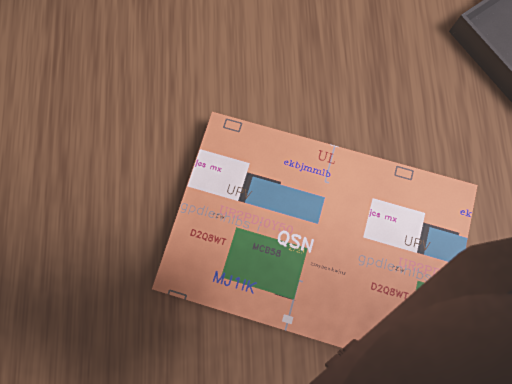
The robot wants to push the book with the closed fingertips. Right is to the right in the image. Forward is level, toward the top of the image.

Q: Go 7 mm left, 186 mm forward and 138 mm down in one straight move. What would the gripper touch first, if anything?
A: Nothing
